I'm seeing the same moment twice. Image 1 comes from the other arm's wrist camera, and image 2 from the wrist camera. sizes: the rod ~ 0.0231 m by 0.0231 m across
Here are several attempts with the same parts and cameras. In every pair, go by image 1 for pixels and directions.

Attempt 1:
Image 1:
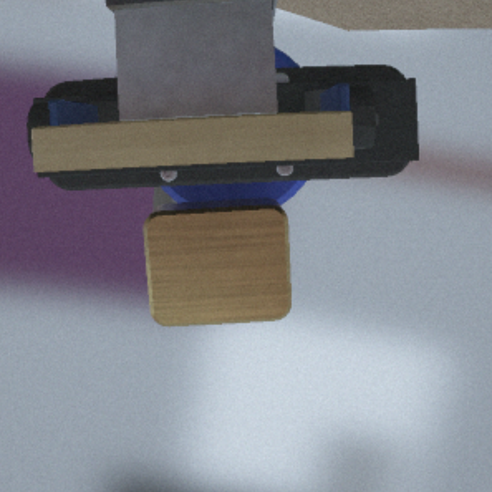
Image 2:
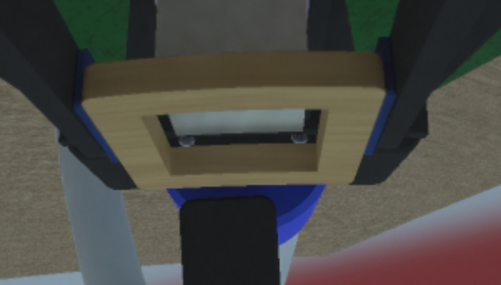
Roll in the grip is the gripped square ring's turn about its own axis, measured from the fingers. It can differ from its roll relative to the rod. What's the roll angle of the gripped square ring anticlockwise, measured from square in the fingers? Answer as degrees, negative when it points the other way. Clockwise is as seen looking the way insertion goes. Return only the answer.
0.0
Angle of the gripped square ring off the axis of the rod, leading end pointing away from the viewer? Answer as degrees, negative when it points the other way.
0.0
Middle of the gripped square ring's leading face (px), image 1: x=200, y=120
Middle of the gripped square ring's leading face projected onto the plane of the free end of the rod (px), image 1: x=200, y=117

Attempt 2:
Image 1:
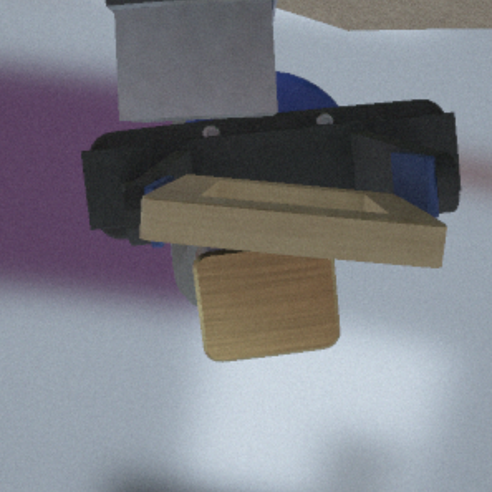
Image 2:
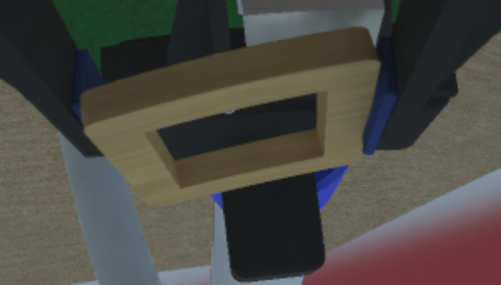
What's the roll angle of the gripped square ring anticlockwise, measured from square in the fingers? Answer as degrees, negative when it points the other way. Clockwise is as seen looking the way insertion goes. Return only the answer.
3.0
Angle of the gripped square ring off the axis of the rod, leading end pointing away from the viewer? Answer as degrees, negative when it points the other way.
-0.4
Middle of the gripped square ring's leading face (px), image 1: x=293, y=194
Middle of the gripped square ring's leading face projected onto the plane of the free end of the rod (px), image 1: x=290, y=113
